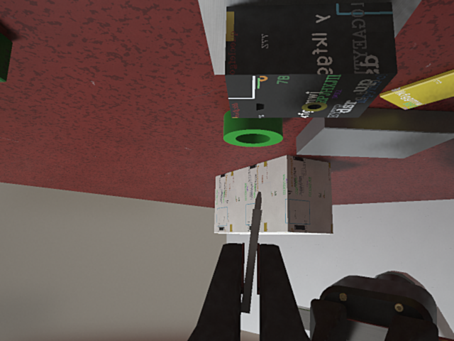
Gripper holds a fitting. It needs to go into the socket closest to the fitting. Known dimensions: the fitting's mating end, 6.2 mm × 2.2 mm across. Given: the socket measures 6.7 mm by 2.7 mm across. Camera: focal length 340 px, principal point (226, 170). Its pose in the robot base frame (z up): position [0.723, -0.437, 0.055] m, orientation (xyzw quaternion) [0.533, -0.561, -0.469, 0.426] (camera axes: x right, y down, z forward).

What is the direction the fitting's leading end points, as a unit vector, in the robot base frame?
[0.01, -0.12, -0.99]
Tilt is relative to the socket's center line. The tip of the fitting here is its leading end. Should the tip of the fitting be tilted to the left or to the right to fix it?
The tip should be tilted to the left.
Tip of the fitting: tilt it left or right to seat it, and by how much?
Left by 7°
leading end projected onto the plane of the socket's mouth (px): (259, 111)
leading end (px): (259, 192)
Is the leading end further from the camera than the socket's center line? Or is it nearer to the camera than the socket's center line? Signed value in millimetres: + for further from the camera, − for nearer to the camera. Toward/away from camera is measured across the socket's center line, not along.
3.7
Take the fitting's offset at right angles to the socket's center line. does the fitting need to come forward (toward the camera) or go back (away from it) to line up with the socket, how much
forward, 3.7 mm
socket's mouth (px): (260, 107)
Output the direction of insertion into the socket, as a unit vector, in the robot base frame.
[0.00, 0.00, -1.00]
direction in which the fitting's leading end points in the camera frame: [0.14, -0.97, 0.18]
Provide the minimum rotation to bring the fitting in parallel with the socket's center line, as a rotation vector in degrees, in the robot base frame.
[7, 0, 0]
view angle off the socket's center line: 68°
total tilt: 7°
